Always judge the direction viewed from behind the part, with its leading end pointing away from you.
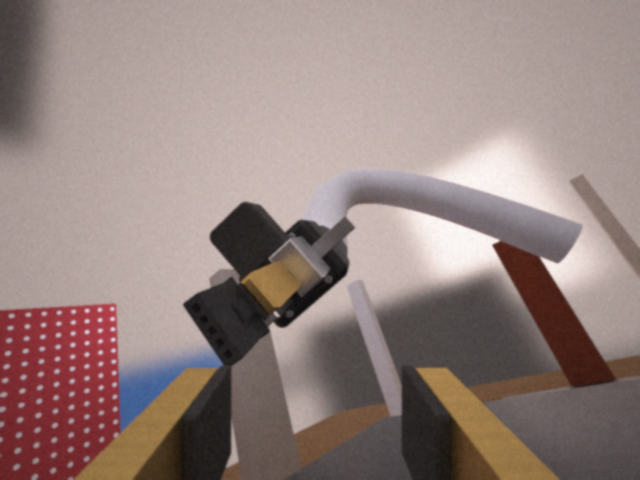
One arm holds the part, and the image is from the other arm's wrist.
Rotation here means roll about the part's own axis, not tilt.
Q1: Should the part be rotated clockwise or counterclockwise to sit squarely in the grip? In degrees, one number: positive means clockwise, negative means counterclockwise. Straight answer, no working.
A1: 6
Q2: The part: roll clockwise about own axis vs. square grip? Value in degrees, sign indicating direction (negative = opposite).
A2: -6
